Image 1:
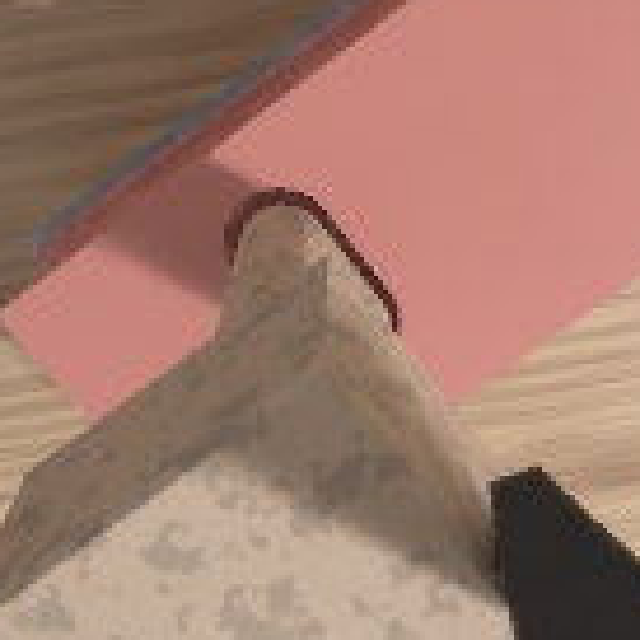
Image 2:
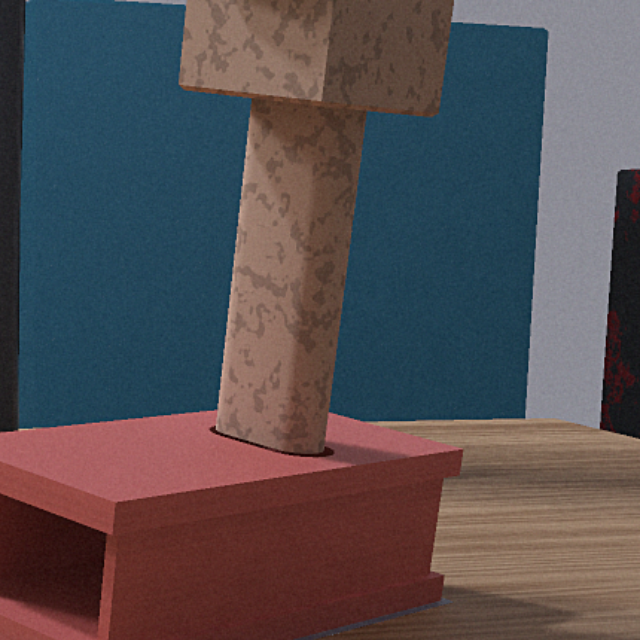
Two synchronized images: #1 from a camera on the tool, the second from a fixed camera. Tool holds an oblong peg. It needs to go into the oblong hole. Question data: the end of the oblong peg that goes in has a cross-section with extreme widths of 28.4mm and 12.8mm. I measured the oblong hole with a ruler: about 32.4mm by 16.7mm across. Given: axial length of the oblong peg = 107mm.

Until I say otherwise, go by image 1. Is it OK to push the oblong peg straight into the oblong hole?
Yes. It's lined up and straight, so slide it straight in.
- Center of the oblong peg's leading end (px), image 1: (315, 286)
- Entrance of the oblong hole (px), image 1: (313, 283)
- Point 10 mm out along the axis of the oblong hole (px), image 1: (310, 304)
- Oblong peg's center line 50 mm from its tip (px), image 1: (303, 414)
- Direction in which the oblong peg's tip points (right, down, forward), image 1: [-0.02, -0.35, 0.94]
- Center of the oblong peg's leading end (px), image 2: (268, 439)
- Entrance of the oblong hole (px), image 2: (271, 440)
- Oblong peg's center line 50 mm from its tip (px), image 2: (295, 216)
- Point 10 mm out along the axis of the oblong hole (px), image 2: (276, 397)
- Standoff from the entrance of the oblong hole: 0.2 mm
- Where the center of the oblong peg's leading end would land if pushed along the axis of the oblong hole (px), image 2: (268, 439)
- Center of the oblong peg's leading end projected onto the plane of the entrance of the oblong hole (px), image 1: (315, 286)
